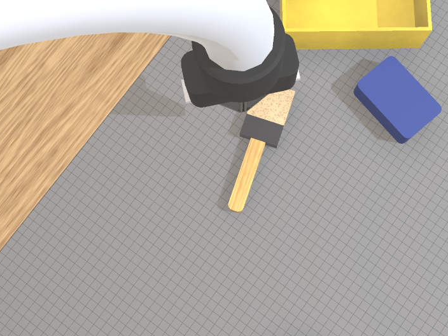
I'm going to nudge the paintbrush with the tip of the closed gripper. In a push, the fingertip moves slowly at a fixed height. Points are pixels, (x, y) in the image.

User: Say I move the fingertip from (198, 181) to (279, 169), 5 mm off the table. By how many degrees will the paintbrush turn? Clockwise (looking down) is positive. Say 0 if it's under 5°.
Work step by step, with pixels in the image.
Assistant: In the image, it goes mostly right.
The center of mass is at (259, 136).
The push's line passes below the center of mass.
Pushing right, below the center of mass, turns it counterclockwise.
Answer: -36
